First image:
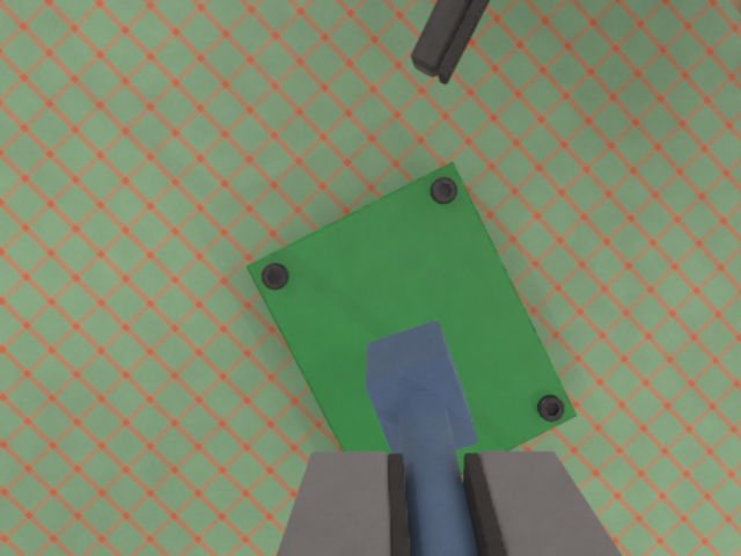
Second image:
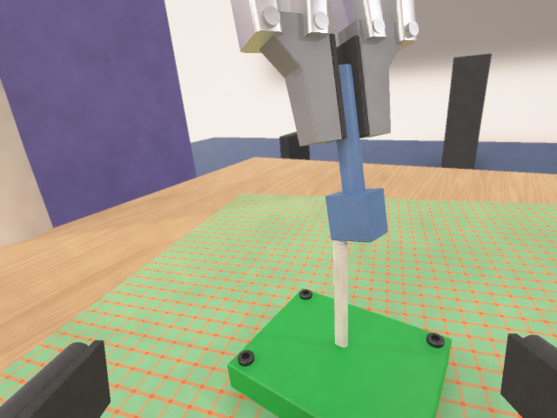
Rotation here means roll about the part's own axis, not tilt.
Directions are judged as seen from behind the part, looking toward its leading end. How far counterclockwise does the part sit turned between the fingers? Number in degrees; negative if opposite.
20
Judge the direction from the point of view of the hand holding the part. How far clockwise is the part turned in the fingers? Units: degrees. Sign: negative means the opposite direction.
-20
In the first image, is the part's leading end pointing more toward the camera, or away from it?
Away
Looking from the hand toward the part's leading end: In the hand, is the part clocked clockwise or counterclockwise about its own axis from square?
Counterclockwise
